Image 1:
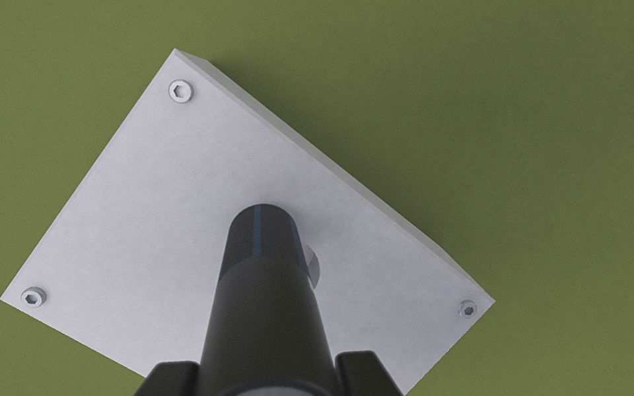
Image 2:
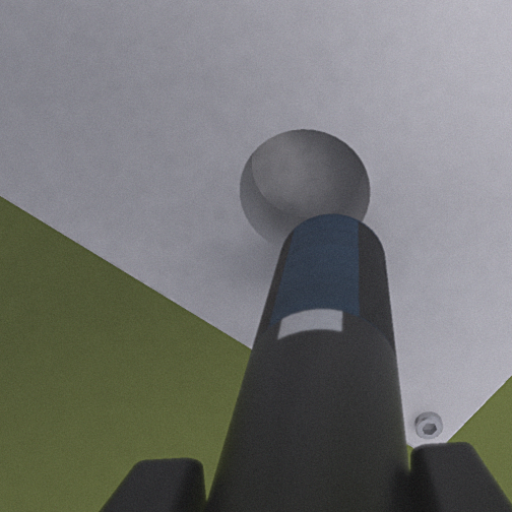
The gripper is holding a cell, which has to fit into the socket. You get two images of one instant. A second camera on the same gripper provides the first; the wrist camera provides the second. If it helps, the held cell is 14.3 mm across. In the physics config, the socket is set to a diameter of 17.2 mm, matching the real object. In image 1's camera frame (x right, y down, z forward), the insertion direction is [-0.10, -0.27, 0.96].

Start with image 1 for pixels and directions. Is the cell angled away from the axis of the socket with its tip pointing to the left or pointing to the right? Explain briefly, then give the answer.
Tip at (263, 236)
30 mm back along its center line: (265, 317)
If it were straight, that would be at (254, 318)
The difference has a component of 10.9 px to the right
At about 7.55 px/mm, that's 10.9 / 7.55 = 1.4 mm
Its back end leans asin(1.4 / 30) = 3° that way, so its tip points to the left
Final answer: Left
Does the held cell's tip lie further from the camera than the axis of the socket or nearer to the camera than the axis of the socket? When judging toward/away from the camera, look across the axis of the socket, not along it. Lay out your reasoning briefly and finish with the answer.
Image 1: tip at (263, 236), socket at (281, 272)
Image 2: tip at (333, 262), socket at (305, 193)
Let g be the gap along the axis, d the offset away from image 1's camera, and s the offset to the right in image 1
s ≈ -4.0 mm
In image 1 it looks -7.6 mm out along the axis: 0.45 g + 0.89 d + 0.05 s = -7.6
In image 2 it looks 8.9 mm out along the axis: 0.31 g - 0.95 d + 0.06 s = 8.9
Solving: g = 1.6 mm, d = -9.1 mm
Final answer: Nearer
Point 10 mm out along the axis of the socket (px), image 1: (281, 296)
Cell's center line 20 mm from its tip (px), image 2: (326, 343)
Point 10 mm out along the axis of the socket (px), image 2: (302, 219)
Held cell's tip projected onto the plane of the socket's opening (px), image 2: (332, 257)
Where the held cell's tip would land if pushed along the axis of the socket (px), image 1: (263, 233)
